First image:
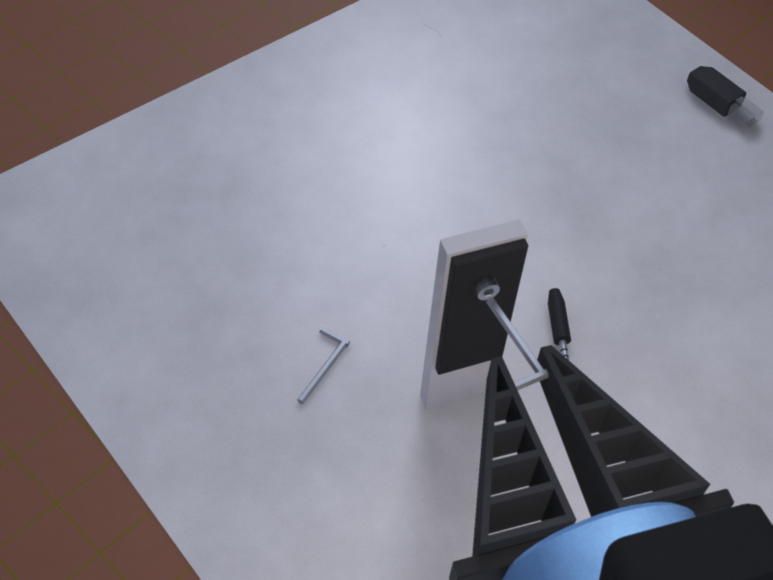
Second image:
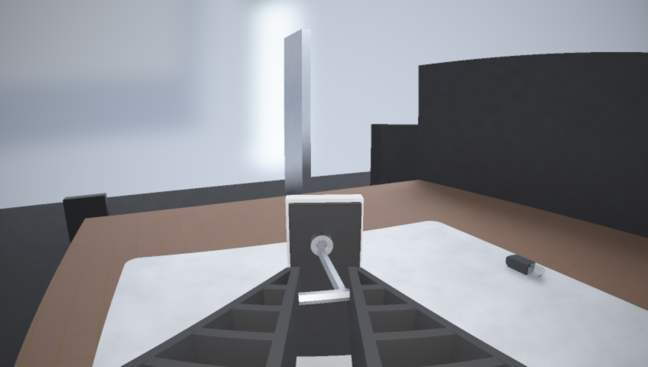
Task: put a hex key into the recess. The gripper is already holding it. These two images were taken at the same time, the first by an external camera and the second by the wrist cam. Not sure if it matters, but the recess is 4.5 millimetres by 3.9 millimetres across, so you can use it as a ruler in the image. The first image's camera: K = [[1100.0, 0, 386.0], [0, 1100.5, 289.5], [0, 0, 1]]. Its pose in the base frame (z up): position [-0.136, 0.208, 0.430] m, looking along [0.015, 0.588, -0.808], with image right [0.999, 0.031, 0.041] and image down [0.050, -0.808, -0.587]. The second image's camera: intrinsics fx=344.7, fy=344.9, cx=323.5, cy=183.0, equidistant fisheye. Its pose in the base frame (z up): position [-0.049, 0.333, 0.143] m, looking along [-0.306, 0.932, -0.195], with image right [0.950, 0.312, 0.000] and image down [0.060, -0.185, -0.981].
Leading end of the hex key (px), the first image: (489, 300)
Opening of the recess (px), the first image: (488, 292)
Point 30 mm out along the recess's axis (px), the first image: (520, 355)
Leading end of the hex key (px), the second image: (321, 252)
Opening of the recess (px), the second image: (321, 245)
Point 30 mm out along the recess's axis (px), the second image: (326, 280)
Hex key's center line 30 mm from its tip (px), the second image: (337, 283)
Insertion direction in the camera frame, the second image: [-0.05, -0.19, 0.98]
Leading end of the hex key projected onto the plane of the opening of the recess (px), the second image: (321, 249)
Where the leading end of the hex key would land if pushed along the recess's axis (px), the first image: (487, 295)

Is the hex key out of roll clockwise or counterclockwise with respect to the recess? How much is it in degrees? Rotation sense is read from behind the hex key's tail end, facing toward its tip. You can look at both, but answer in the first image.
Can't tell exactly from this view: probably between 11 degrees clockwise and 17 degrees counterclockwise. A closer look or another angle would help.

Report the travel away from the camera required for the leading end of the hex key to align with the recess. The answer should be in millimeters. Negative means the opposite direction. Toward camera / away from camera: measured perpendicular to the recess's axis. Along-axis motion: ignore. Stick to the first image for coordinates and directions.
-1

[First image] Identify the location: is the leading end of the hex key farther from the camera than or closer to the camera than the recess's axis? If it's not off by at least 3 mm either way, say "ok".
ok

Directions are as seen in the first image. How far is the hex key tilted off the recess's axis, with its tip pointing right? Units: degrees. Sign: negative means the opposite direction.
-8

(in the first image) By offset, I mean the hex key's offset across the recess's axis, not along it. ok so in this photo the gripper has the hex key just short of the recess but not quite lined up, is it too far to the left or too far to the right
too far to the left

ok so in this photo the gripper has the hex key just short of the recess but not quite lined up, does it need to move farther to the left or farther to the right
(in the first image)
farther to the right
